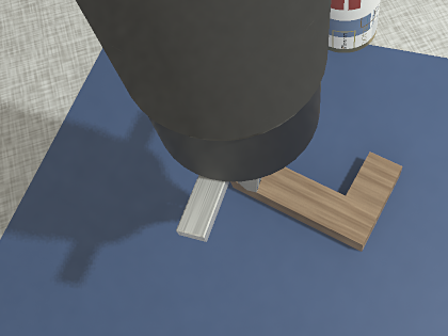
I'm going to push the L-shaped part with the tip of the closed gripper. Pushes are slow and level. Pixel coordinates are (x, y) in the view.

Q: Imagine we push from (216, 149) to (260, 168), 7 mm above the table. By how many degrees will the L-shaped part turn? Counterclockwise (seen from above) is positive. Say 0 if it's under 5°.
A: 0
